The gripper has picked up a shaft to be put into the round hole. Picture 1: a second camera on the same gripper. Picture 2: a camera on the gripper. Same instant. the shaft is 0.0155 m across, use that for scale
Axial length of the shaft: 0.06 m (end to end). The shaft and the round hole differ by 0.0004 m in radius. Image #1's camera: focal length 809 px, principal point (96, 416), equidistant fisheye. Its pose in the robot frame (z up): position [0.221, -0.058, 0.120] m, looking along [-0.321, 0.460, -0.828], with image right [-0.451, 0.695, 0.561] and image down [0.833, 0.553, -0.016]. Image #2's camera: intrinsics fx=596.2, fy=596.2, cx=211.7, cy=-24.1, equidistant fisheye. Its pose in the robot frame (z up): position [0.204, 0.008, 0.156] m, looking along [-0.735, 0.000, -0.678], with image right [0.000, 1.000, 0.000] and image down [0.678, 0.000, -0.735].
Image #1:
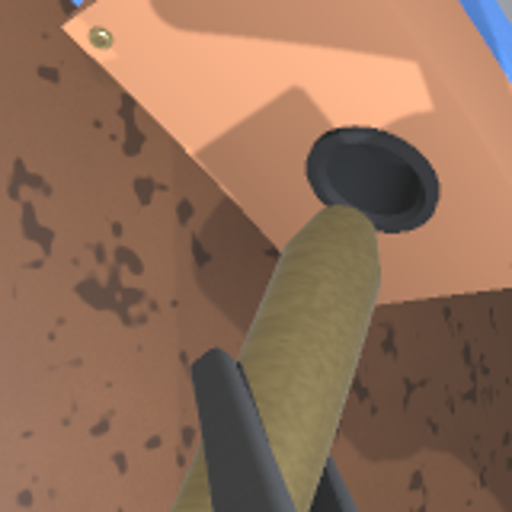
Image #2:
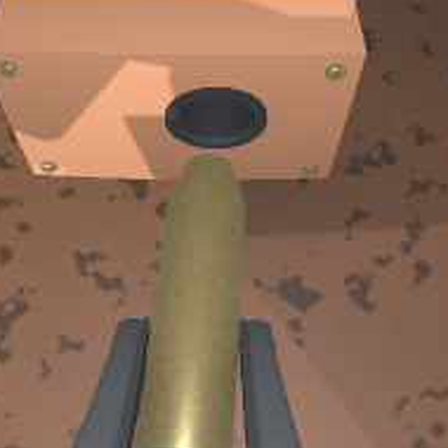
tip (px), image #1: (344, 230)
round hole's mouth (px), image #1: (370, 185)
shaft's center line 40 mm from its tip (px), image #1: (269, 438)
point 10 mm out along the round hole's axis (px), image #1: (353, 228)
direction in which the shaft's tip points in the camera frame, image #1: [0.41, -0.78, 0.46]
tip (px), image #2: (209, 169)
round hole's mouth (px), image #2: (216, 123)
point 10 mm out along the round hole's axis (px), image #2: (216, 162)
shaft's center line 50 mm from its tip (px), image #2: (188, 400)
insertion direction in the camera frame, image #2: [0.00, -0.68, 0.73]
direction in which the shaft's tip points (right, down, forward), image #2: [0.07, -0.57, 0.82]
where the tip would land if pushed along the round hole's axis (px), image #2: (209, 123)
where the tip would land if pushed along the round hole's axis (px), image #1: (365, 179)
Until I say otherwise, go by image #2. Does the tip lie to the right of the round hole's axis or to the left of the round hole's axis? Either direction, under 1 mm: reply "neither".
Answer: left
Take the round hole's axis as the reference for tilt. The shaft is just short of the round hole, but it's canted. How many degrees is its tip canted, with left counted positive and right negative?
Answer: -4°
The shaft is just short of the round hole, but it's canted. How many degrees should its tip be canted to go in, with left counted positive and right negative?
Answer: +4°
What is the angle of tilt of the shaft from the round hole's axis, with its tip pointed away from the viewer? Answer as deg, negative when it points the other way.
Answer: 8
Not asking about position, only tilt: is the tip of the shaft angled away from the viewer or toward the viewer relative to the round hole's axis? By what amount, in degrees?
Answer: away, 8°
